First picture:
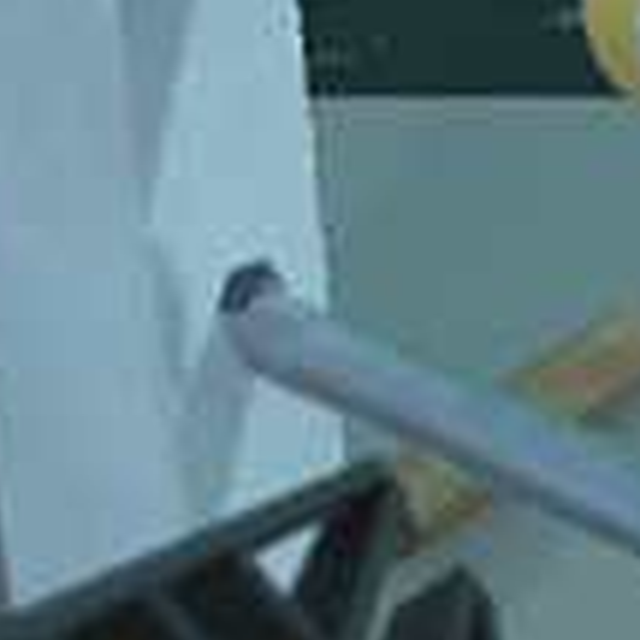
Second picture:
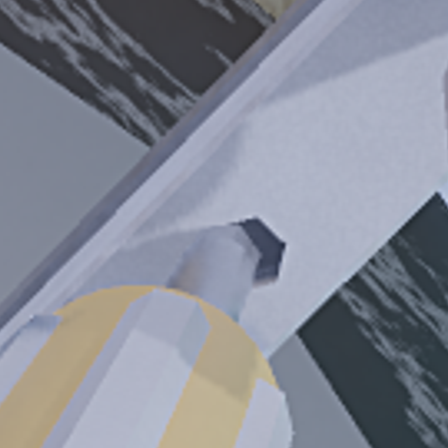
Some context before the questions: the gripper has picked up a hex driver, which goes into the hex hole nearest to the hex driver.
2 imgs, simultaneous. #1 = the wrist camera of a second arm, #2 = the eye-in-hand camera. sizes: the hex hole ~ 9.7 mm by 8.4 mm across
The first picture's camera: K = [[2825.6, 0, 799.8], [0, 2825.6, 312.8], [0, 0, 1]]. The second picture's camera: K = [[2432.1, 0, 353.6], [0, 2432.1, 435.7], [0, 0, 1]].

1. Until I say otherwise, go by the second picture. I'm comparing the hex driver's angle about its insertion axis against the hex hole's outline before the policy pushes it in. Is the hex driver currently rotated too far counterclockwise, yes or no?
No.
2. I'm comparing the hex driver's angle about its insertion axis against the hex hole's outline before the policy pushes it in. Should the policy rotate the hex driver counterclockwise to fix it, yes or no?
Yes.
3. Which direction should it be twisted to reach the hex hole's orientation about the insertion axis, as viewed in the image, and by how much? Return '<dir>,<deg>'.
counterclockwise,10
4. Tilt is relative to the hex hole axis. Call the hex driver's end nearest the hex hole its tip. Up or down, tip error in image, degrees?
Down 2°
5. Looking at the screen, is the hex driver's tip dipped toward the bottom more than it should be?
Yes
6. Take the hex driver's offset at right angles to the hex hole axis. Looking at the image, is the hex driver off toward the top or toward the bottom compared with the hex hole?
It's off toward the top of the image.
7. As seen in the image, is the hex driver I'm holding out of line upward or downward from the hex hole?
upward
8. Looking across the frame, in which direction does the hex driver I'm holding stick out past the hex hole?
To the left.
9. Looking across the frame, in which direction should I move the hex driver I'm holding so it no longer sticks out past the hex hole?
To the right.
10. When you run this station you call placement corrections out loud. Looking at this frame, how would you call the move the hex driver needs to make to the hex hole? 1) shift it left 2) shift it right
2
